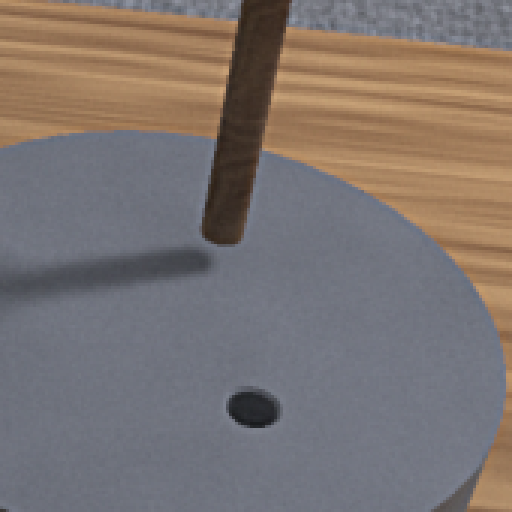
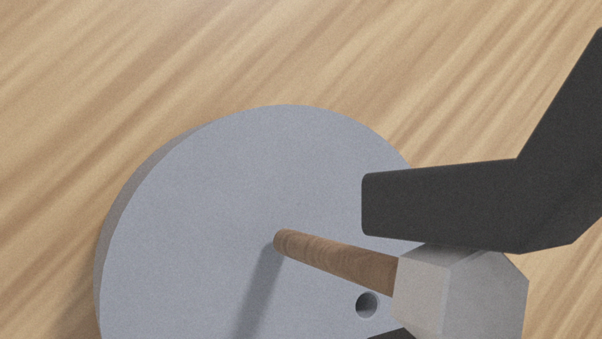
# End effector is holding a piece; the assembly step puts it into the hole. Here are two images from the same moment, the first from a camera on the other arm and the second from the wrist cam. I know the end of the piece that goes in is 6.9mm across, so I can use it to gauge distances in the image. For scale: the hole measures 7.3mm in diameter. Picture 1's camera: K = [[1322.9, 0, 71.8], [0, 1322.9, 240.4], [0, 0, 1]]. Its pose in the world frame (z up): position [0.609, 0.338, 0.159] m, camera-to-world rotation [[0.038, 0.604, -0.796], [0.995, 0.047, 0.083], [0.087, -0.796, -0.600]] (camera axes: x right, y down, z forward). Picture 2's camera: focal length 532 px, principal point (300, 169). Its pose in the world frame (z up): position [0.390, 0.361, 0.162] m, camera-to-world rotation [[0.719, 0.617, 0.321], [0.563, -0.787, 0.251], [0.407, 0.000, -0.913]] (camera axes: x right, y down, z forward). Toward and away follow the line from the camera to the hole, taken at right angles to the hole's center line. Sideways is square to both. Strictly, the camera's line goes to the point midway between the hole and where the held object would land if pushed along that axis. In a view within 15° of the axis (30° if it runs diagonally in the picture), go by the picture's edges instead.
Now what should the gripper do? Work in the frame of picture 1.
Move the piece 10 mm right and 33 mm toward the camera. Then slide it straight in.
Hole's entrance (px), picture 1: (252, 406)
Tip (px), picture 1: (221, 232)
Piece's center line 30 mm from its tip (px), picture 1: (253, 67)
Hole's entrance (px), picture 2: (367, 306)
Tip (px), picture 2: (285, 241)
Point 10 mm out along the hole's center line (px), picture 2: (386, 314)
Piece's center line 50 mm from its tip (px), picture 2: (397, 277)
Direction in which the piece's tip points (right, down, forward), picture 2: [-0.41, 0.00, 0.91]
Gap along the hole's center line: 5 mm
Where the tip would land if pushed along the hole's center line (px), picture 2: (278, 239)
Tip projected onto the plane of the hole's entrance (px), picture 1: (216, 257)
